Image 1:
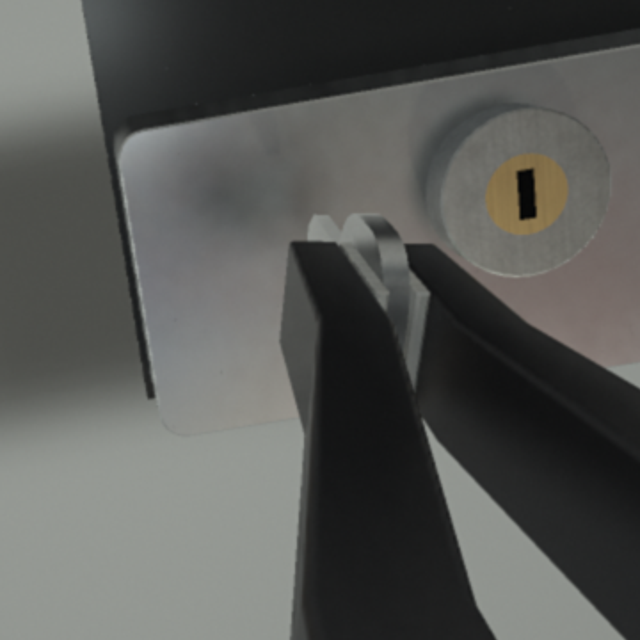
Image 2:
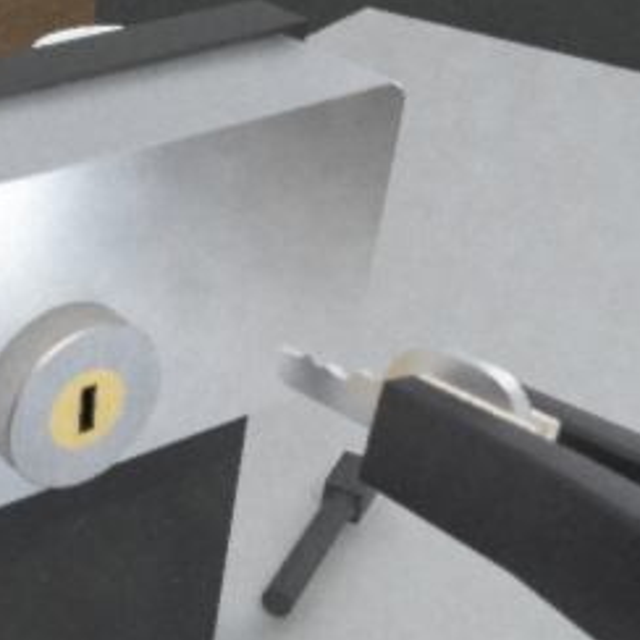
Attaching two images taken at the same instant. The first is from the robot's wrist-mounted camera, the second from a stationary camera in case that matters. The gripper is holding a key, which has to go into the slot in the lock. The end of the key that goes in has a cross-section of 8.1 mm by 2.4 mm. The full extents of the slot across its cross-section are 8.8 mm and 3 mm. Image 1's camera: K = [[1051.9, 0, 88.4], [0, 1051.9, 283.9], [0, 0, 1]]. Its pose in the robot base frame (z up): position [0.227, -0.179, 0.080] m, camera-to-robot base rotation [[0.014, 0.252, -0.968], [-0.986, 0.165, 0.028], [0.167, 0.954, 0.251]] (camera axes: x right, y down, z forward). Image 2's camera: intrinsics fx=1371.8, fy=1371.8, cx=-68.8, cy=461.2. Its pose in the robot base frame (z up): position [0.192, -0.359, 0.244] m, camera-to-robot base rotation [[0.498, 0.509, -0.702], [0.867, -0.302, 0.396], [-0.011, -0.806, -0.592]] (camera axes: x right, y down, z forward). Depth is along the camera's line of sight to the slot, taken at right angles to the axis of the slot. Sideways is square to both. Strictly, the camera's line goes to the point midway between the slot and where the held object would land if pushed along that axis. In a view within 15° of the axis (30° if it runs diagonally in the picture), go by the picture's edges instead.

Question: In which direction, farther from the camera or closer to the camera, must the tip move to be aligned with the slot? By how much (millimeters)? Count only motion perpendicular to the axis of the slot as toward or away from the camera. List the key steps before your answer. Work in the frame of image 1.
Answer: Image 1: tip at (314, 232), slot at (526, 194)
Image 2: tip at (279, 352), slot at (87, 409)
Let g be the gap along the axis, d the offset away from image 1's camera, and s the offset downward in image 1
s ≈ 23.3 mm
In image 1 it looks -27.8 mm out along the axis: 0.43 g + 0.9 d - 0.13 s = -27.8
In image 2 it looks 18.3 mm out along the axis: 0.75 g - 0.65 d - 0.1 s = 18.3
Solving: g = 2.6 mm, d = -28.8 mm
Final answer: 28.8 mm farther
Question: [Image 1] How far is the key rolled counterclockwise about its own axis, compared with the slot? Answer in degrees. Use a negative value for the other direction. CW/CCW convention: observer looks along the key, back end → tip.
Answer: -11
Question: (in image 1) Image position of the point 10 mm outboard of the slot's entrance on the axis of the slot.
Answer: (552, 204)
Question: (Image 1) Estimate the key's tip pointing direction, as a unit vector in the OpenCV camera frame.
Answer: [-0.01, -0.35, 0.94]
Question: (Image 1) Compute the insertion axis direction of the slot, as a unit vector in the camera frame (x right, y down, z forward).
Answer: [-0.01, -0.25, 0.97]
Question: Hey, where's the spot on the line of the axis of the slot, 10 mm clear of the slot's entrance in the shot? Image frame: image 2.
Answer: (125, 441)
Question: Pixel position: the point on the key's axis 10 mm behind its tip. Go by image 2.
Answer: (323, 375)
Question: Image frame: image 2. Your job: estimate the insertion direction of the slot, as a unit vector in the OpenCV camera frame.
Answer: [-0.50, -0.51, 0.70]
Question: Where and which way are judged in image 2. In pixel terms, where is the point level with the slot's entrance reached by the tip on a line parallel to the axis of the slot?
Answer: (269, 346)
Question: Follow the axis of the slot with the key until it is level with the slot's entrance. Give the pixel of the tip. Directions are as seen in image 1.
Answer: (311, 229)
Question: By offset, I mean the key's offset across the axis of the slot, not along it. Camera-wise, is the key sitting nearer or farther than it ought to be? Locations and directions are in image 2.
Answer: farther
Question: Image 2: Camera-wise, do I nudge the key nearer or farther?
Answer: nearer
